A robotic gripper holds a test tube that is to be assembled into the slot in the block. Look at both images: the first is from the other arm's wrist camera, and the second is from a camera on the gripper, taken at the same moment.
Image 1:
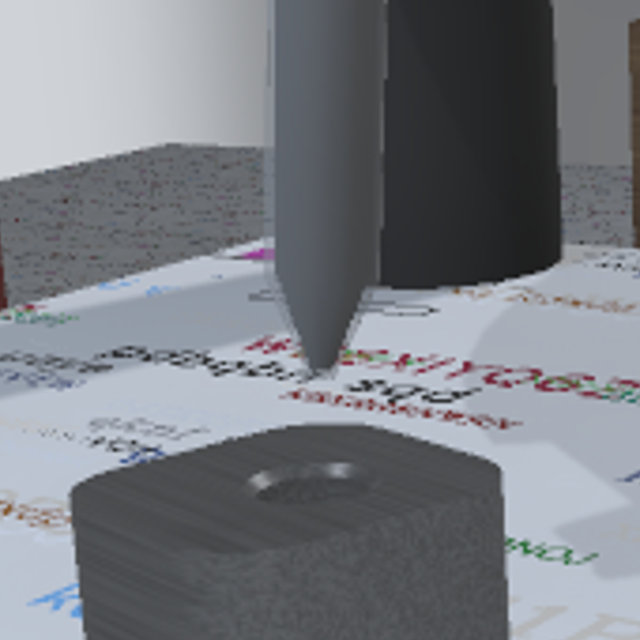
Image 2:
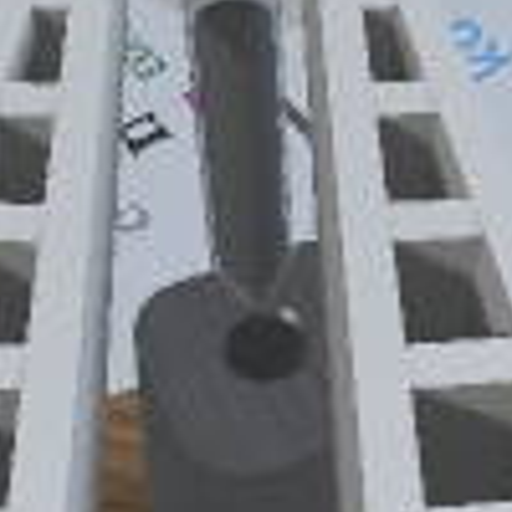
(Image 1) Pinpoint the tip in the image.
(321, 375)

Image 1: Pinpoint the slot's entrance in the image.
(312, 482)

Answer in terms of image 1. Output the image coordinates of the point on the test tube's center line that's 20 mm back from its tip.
(324, 169)

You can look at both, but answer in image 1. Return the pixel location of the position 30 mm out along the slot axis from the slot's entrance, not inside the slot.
(289, 176)

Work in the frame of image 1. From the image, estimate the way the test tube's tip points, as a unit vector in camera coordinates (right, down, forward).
[-0.01, 0.93, 0.38]

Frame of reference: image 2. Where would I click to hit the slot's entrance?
(264, 343)

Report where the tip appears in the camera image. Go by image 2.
(255, 299)

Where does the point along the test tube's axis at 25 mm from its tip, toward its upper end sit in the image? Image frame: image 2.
(245, 180)

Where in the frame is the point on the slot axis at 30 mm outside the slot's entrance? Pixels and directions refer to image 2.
(270, 225)

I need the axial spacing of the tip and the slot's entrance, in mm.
10.8

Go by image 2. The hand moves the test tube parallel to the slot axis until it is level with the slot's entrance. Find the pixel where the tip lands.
(253, 338)

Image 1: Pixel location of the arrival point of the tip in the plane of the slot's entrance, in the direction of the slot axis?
(328, 482)

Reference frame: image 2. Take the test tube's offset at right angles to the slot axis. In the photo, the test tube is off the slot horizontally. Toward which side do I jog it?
The right side
